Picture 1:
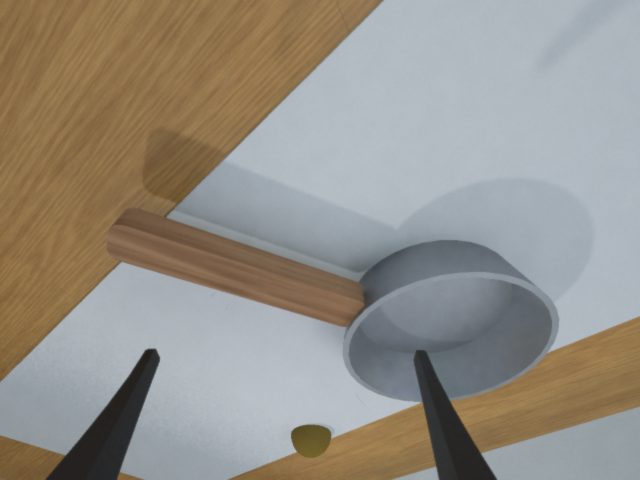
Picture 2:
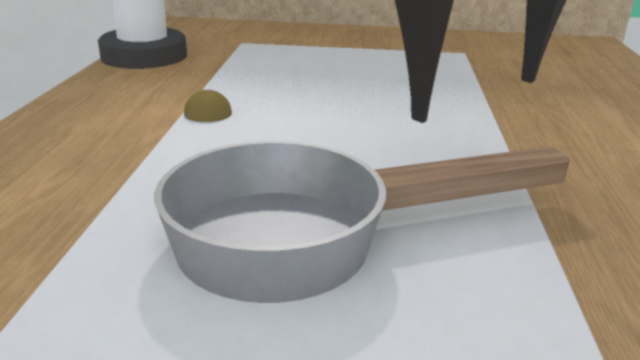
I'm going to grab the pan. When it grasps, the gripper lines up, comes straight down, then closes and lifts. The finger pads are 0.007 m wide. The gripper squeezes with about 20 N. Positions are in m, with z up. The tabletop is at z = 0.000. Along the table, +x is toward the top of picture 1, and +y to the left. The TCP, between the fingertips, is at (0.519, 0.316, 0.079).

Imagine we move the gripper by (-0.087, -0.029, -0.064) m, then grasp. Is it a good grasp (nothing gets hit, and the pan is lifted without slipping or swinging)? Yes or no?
No

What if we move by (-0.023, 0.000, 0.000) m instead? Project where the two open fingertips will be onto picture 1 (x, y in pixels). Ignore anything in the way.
(175, 389) and (404, 390)
